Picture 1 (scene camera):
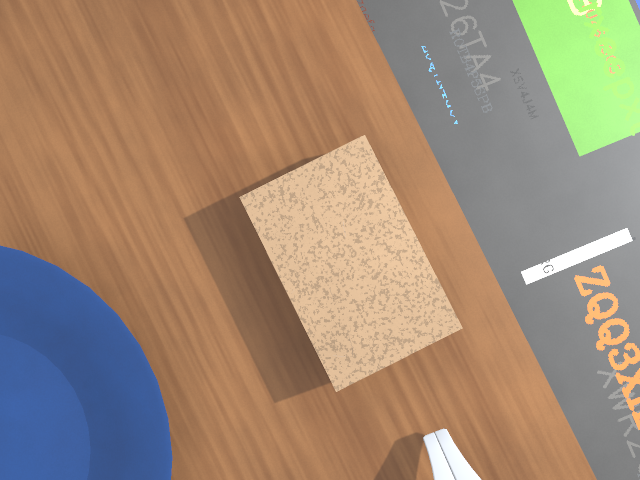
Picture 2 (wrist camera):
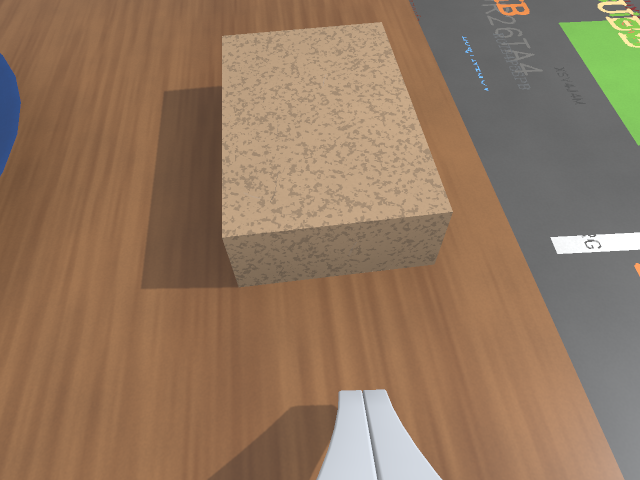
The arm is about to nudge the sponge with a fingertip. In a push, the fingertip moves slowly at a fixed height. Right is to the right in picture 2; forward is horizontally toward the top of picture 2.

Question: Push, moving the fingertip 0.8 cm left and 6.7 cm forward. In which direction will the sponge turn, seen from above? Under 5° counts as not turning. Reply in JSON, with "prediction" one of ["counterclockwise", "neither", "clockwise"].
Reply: {"prediction": "neither"}
